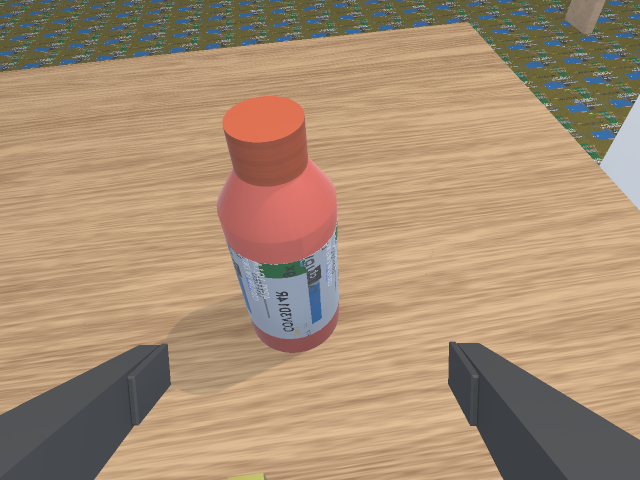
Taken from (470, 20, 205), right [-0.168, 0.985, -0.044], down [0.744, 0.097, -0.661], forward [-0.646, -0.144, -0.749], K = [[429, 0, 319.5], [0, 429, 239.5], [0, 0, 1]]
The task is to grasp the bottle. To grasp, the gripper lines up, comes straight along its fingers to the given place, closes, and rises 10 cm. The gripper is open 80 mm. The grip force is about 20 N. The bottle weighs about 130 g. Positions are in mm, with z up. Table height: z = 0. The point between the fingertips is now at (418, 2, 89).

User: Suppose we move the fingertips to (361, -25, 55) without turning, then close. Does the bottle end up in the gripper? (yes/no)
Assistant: yes

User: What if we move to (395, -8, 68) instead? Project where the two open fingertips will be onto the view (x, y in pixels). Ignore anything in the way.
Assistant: (186, 328) and (407, 326)
